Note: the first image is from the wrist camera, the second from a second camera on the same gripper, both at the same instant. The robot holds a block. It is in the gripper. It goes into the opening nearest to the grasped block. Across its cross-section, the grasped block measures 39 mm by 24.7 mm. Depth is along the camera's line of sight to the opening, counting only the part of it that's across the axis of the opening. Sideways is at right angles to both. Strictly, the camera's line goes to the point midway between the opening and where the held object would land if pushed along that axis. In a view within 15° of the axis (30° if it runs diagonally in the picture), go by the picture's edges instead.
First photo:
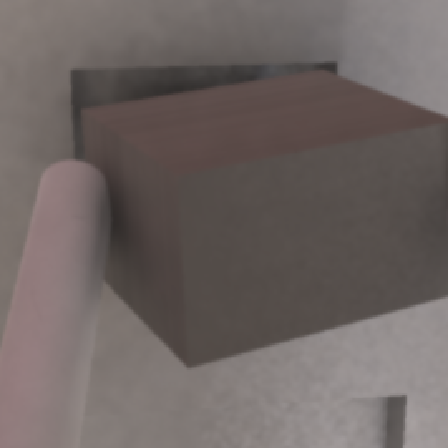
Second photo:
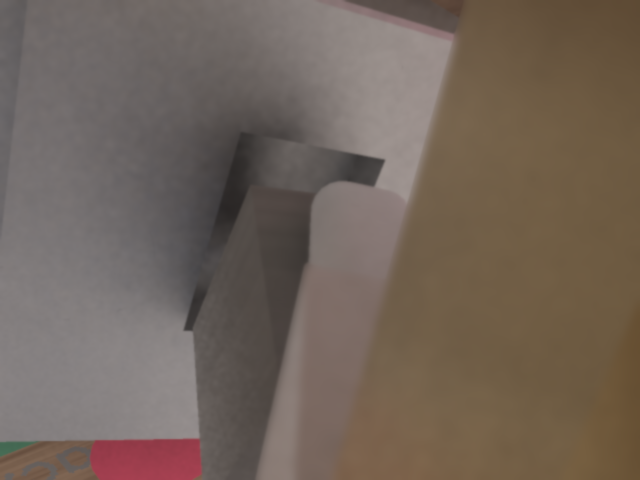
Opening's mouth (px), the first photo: (206, 149)
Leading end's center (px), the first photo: (211, 168)
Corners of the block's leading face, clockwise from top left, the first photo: (81, 109), (323, 69), (323, 219), (95, 271)
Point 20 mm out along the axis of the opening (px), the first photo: (224, 189)
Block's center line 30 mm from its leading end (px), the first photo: (315, 234)
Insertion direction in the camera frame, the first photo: [-0.13, -0.30, 0.94]
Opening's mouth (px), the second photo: (281, 247)
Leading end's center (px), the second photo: (288, 271)
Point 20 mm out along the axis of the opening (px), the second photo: (313, 319)
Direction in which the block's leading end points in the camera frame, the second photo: [-0.17, -0.78, 0.60]
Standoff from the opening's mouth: 7.5 mm
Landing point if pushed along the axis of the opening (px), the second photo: (277, 246)
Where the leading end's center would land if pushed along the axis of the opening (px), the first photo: (205, 154)

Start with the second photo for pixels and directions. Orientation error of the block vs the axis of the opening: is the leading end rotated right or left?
Right

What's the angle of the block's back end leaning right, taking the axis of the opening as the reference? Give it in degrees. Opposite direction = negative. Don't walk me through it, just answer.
-11

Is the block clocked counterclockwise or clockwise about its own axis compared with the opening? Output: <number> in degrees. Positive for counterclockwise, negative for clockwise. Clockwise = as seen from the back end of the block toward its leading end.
3

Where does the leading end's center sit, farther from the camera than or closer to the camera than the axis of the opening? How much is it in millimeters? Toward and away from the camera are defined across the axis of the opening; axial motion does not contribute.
Closer, 0.5 mm

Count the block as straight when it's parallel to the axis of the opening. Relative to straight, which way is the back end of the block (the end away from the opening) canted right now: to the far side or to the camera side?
Far side

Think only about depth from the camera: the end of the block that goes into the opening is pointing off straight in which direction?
Toward the camera

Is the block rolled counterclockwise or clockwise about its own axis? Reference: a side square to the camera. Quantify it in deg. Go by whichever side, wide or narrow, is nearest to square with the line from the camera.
Clockwise, 24 degrees
